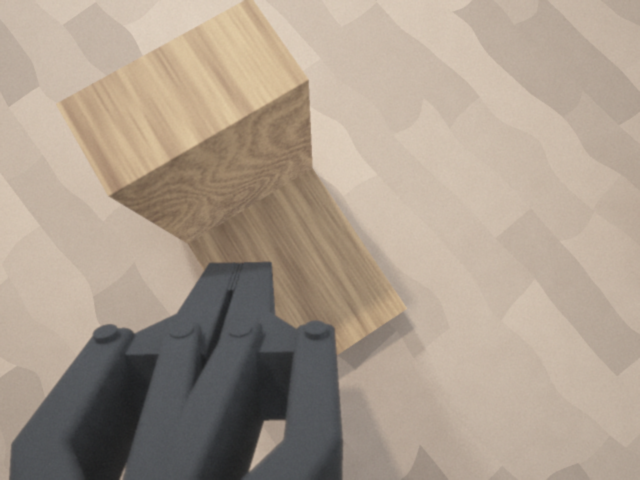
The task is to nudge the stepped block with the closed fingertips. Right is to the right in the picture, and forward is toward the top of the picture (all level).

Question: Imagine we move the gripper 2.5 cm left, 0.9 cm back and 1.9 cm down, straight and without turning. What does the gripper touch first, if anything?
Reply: Nothing

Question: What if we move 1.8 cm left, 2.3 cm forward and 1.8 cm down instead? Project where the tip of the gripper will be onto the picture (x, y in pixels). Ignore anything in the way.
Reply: [202, 224]

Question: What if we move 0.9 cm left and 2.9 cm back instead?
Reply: [207, 399]

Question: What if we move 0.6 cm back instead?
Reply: [242, 312]

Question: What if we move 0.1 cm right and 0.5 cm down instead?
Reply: [248, 290]

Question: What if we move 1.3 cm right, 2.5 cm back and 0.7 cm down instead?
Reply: [287, 379]
